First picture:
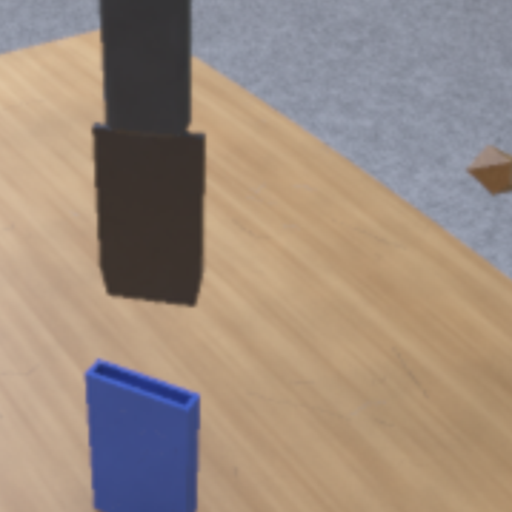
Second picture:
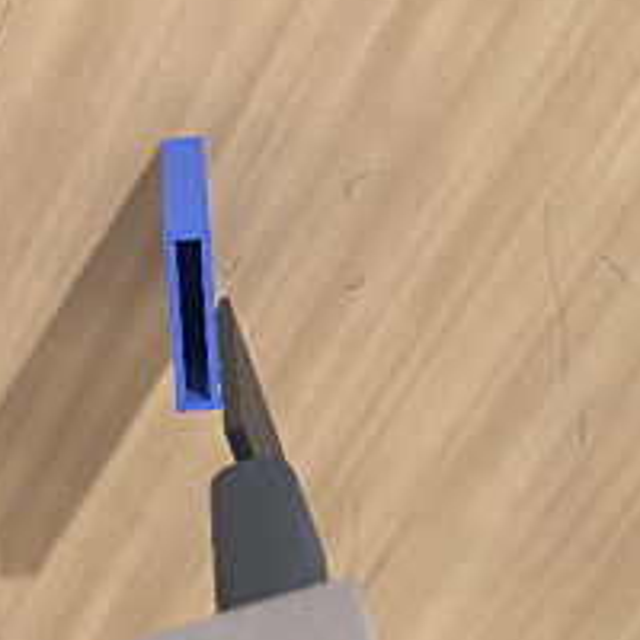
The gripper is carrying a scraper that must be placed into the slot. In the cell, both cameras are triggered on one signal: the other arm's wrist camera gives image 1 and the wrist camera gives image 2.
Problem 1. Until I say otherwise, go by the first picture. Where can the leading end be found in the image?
[151, 300]
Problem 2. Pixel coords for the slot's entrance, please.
[141, 383]
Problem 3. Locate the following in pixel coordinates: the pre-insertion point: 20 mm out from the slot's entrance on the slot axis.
[140, 313]
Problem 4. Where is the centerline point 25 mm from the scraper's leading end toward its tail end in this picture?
[150, 203]
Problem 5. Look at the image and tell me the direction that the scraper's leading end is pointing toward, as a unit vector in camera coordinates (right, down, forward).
[0.06, 0.71, 0.70]
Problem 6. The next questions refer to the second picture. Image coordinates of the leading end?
[248, 365]
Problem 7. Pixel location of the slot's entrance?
[193, 322]
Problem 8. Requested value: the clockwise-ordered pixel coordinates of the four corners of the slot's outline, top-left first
[174, 240], [201, 238], [210, 401], [185, 403]
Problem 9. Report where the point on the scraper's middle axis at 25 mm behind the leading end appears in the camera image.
[258, 449]
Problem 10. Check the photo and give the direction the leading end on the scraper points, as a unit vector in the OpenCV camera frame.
[0.06, -0.46, 0.89]
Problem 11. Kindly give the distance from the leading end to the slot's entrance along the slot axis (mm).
18.8
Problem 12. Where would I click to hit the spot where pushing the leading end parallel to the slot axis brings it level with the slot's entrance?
[242, 312]
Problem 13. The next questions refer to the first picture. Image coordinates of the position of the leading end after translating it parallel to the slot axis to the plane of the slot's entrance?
[152, 365]
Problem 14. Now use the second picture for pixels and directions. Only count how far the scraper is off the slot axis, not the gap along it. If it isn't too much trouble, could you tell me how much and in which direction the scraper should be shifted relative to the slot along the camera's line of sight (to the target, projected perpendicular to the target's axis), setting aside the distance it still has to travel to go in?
0.8 mm away from the camera
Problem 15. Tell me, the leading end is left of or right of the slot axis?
Right
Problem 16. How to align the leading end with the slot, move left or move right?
Left
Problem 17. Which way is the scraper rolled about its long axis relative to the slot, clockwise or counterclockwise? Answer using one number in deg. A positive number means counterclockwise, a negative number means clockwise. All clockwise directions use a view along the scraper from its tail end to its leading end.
16
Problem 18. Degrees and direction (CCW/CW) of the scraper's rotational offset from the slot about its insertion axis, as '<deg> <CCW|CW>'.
16 CCW
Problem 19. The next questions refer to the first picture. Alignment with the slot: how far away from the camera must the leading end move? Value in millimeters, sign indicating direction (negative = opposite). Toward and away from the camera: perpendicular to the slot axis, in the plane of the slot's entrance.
-6.4
